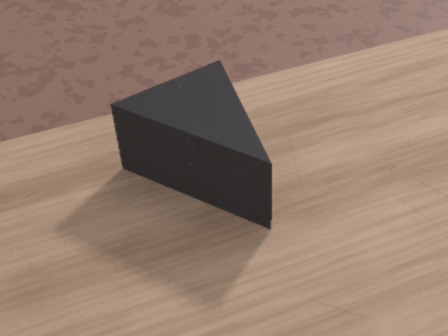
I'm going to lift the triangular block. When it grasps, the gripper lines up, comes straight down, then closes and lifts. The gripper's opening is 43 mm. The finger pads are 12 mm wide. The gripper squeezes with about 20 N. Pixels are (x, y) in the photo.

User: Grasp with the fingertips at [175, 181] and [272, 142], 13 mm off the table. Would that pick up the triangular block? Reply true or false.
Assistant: true
